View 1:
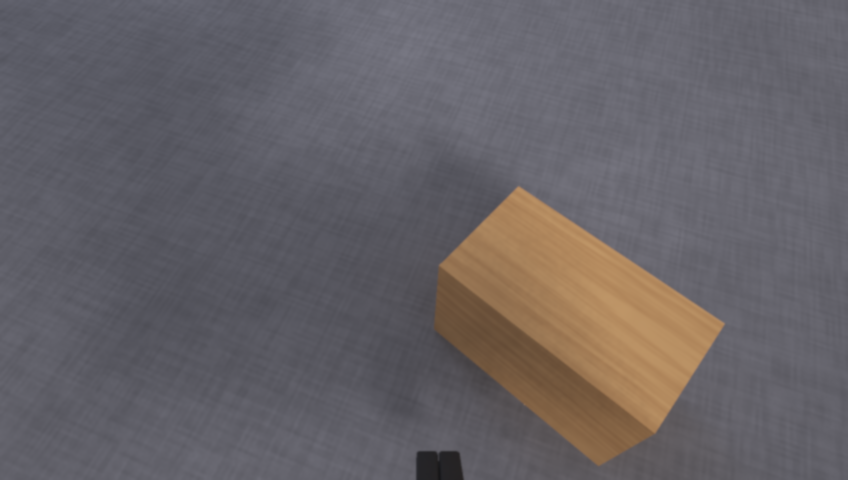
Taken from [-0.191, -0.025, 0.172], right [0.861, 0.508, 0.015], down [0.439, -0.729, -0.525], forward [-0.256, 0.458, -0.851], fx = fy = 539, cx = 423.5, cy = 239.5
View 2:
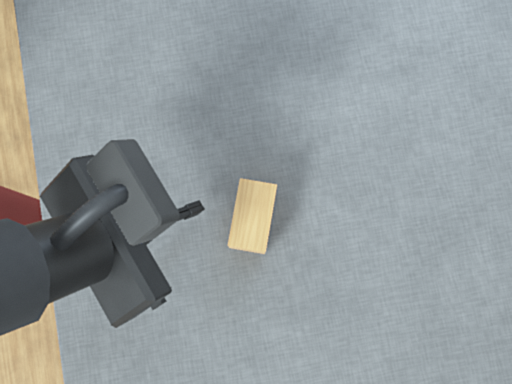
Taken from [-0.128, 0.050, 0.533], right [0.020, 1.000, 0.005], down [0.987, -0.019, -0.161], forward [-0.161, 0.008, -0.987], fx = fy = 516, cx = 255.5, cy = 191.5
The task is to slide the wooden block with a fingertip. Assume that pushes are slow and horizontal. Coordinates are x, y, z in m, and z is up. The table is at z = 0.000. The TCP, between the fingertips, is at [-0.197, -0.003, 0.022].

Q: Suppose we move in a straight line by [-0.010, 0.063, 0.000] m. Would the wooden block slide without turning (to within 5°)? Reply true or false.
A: false

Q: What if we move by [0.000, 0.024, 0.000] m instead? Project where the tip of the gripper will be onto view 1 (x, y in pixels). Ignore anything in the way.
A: [480, 394]
